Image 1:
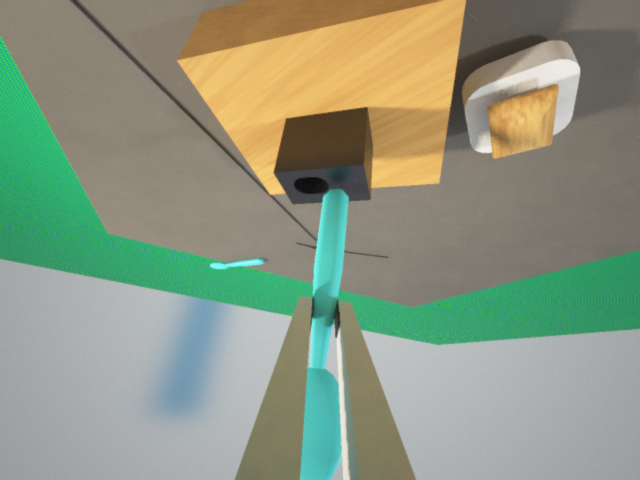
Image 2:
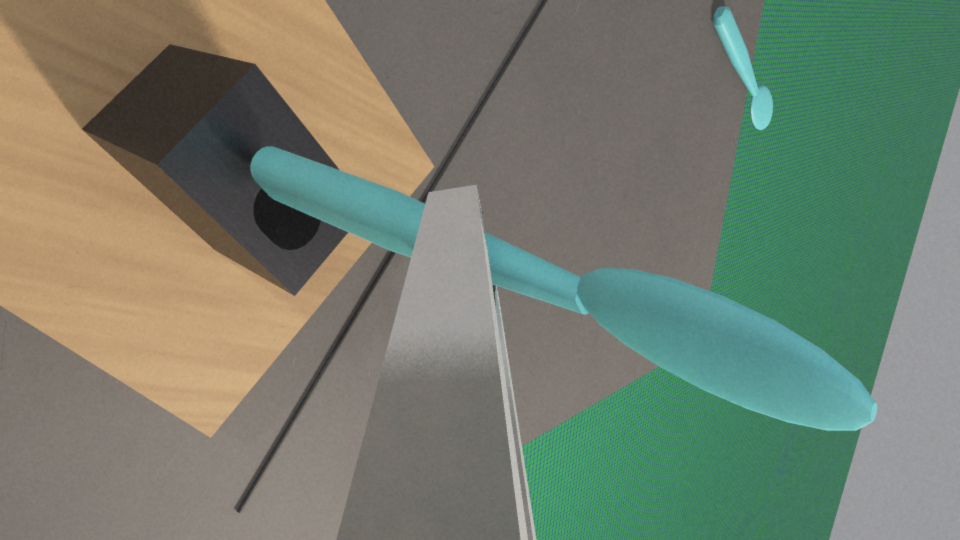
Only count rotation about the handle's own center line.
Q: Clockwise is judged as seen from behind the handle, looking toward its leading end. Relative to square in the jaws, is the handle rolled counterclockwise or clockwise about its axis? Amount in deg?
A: 21° counterclockwise
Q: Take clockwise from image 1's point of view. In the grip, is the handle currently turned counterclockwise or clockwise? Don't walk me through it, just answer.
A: Counterclockwise
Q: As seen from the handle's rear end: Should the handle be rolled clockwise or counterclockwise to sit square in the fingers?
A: Clockwise
